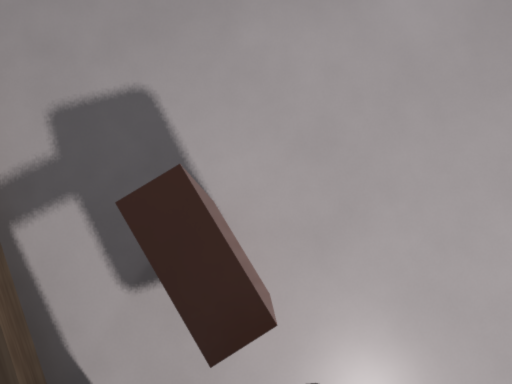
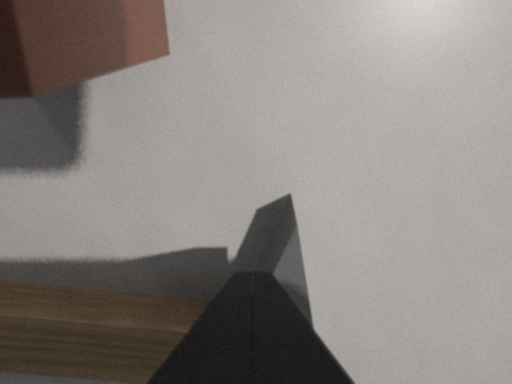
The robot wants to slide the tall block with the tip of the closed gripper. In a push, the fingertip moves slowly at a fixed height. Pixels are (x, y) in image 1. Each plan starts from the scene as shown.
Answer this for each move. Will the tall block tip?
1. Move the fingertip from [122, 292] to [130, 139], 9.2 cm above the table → Yes.
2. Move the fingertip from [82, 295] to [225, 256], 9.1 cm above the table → Yes.
